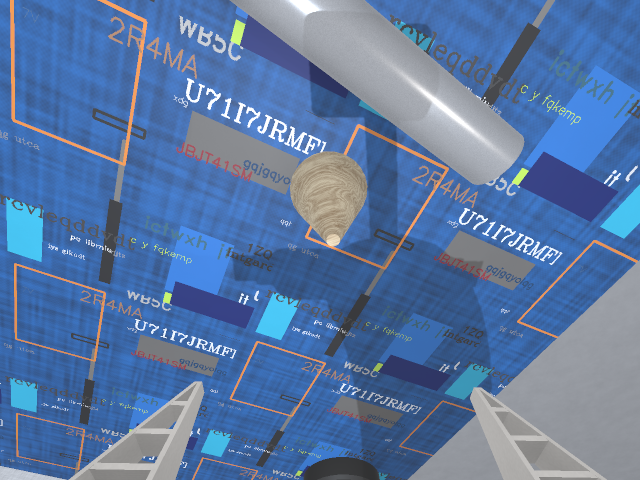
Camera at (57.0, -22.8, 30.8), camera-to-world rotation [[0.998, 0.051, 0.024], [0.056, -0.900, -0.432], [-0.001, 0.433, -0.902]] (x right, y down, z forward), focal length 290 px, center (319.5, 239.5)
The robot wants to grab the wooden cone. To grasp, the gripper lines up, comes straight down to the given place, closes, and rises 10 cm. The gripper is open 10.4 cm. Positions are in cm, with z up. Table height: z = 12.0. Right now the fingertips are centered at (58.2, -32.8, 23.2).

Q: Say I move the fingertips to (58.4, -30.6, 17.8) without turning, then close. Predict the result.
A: The fingers miss it, and close on air.

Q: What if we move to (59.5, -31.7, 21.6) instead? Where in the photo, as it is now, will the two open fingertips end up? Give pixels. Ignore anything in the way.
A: (244, 335) and (490, 341)

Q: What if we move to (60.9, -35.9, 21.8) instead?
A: (278, 406) and (494, 411)
